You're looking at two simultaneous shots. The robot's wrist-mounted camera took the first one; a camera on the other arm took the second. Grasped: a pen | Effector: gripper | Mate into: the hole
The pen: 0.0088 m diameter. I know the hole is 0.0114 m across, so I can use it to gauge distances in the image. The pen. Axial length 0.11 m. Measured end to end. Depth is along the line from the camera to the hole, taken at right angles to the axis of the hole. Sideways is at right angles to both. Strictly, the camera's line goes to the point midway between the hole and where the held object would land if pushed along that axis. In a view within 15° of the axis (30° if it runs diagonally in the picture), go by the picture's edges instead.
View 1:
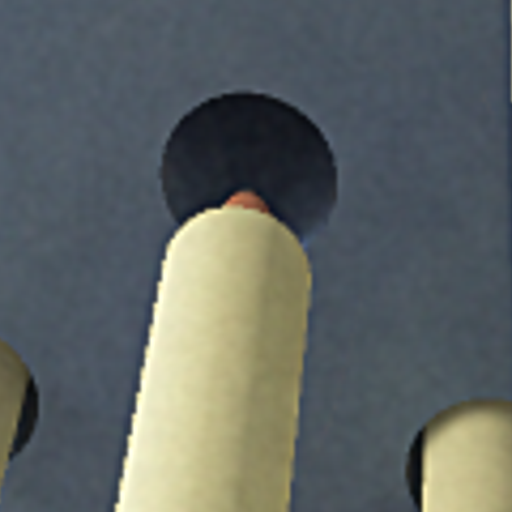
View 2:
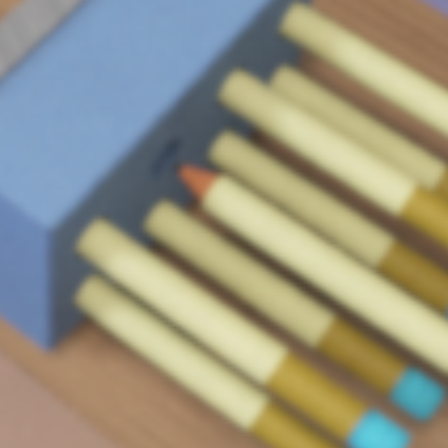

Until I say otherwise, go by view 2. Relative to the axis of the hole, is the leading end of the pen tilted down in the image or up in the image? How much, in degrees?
down, 0.1 degrees
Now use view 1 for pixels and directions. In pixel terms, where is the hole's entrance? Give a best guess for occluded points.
[249, 180]
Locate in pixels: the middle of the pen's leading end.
[249, 193]
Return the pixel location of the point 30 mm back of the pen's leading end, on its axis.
[215, 430]
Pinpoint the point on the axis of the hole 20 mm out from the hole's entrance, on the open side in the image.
[227, 327]
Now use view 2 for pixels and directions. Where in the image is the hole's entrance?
[164, 159]
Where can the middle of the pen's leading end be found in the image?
[173, 164]
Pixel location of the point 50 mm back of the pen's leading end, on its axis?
[355, 285]
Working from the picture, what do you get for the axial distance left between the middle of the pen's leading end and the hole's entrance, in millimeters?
2.3 mm
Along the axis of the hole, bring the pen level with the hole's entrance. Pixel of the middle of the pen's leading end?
[165, 158]
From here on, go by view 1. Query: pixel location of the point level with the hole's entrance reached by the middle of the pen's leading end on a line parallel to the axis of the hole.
[252, 178]
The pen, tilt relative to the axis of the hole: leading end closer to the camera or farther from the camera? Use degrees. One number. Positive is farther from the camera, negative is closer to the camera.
0.1
